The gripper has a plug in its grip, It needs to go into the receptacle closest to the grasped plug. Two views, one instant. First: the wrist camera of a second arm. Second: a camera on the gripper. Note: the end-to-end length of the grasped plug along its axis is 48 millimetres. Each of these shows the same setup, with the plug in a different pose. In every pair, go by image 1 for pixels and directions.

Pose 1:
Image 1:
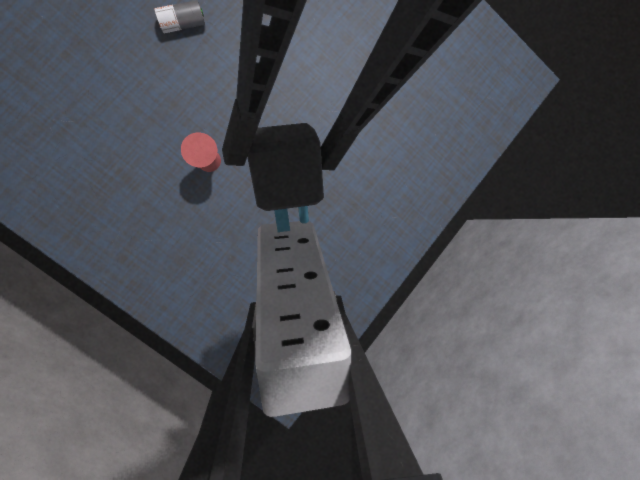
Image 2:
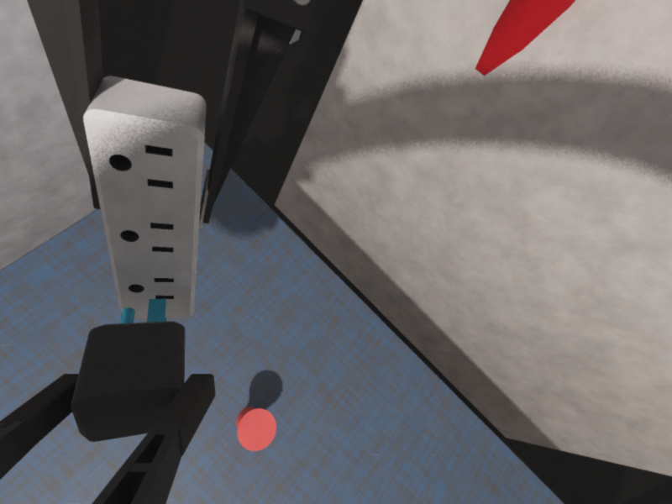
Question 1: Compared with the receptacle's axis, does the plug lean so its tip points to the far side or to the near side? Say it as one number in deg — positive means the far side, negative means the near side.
6

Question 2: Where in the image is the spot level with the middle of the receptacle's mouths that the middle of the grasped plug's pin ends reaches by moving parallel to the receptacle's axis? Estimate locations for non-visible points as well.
(294, 240)

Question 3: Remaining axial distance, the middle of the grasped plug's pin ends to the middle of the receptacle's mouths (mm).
10 mm

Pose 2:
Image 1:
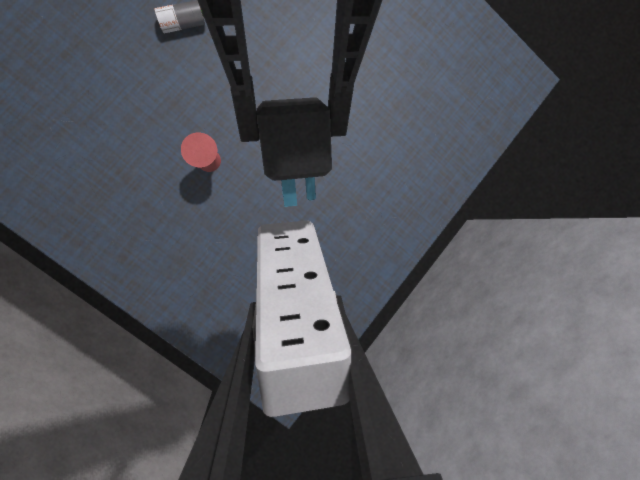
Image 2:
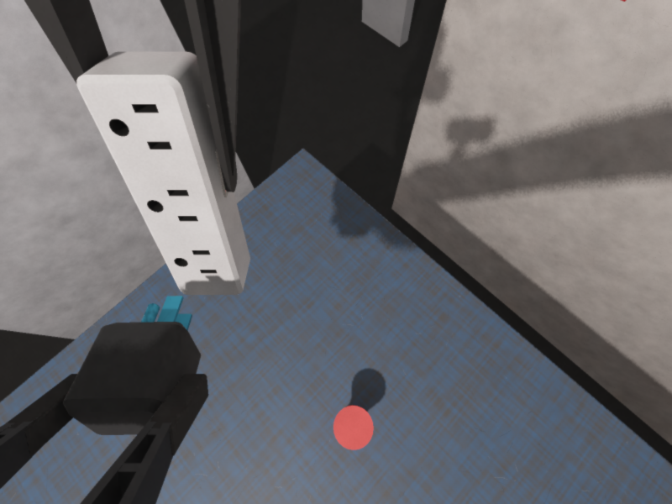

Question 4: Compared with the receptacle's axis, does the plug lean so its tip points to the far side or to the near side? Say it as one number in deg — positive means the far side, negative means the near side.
0

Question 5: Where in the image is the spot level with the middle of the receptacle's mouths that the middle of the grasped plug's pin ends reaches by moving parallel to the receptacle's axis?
(302, 237)

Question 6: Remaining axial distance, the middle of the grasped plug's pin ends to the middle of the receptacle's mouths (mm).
21 mm

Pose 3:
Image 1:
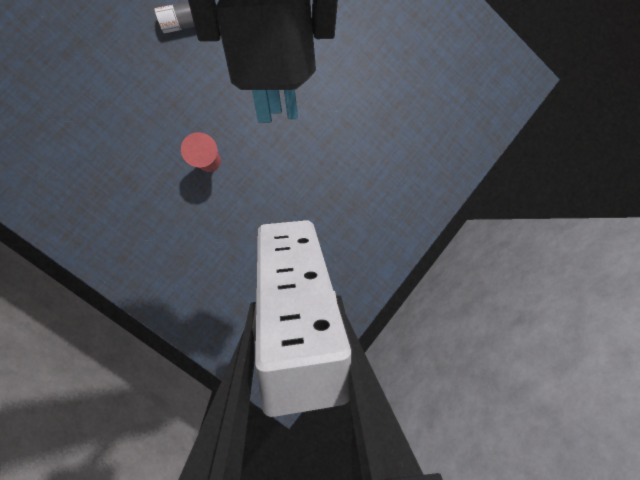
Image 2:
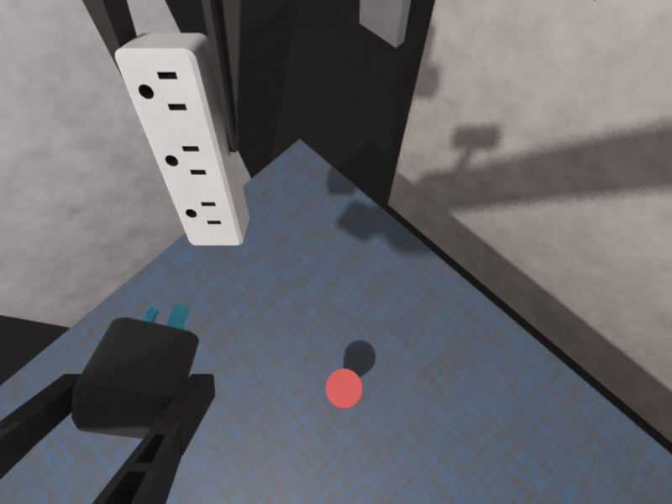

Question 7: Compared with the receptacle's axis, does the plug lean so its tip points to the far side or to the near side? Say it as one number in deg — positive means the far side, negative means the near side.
8

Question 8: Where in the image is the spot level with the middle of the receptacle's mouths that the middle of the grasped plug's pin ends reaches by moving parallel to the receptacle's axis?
(290, 237)

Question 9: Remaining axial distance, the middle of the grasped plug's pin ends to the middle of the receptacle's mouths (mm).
62 mm
